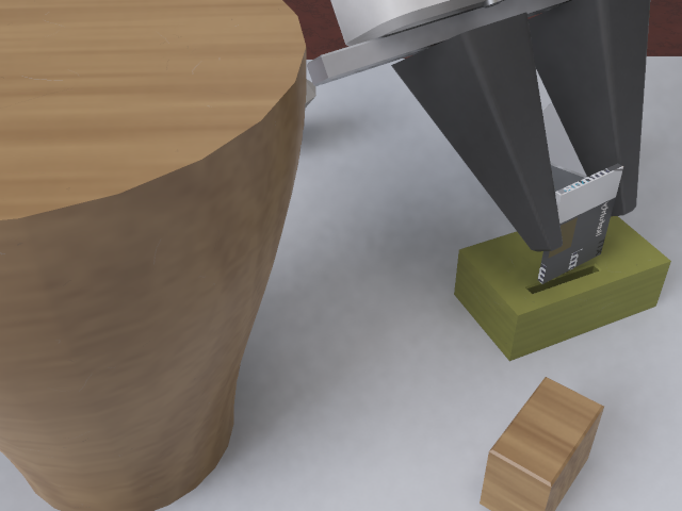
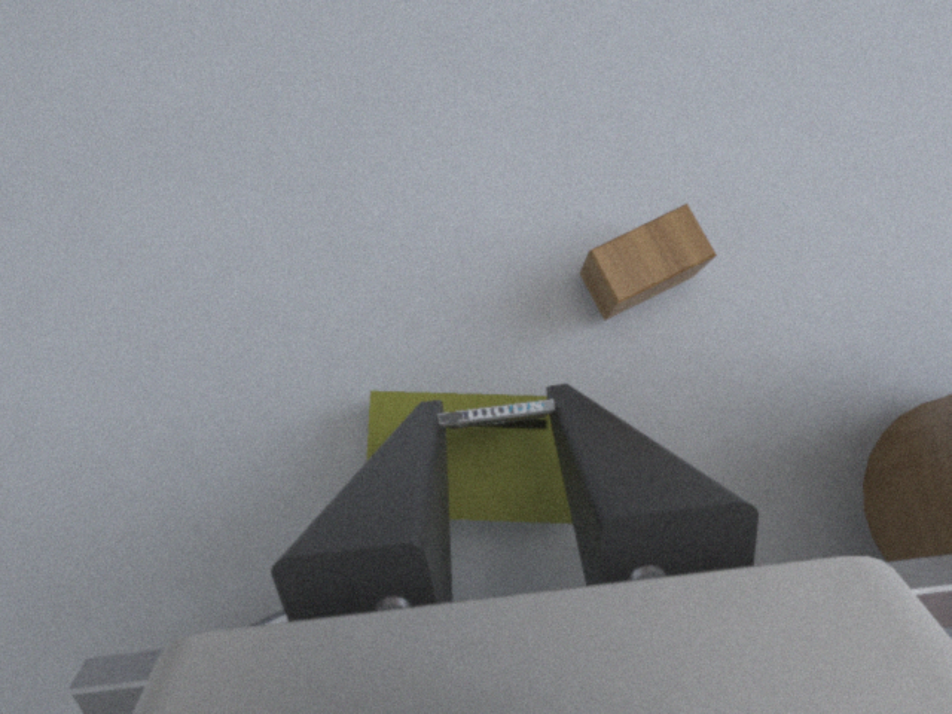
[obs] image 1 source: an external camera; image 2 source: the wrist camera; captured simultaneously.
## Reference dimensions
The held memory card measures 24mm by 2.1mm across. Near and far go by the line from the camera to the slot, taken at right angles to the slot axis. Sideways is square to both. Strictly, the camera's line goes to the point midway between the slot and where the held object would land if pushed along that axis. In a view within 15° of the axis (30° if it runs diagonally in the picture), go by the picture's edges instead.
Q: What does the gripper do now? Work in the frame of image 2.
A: Roll the held memory card 9° clockwise, as seen from its tail end. Move the held memory card 0.7 mm right and 0.6 mm down in the image. Then push it straight in.
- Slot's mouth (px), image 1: [564, 278]
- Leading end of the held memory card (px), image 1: [569, 267]
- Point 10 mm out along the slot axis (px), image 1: [569, 252]
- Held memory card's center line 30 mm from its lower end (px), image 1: [588, 184]
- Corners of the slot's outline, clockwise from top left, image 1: [527, 287], [594, 264], [599, 269], [532, 292]
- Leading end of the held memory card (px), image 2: [497, 419]
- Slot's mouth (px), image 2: [499, 422]
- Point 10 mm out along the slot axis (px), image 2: [499, 420]
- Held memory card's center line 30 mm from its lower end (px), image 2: [496, 412]
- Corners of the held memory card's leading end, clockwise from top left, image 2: [449, 421], [543, 409], [544, 417], [450, 429]
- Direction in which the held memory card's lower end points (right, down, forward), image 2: [0.04, 0.15, 0.99]
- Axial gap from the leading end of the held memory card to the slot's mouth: 4.6 mm
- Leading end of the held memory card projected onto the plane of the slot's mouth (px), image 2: [497, 420]
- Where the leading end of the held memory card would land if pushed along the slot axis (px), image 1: [567, 278]
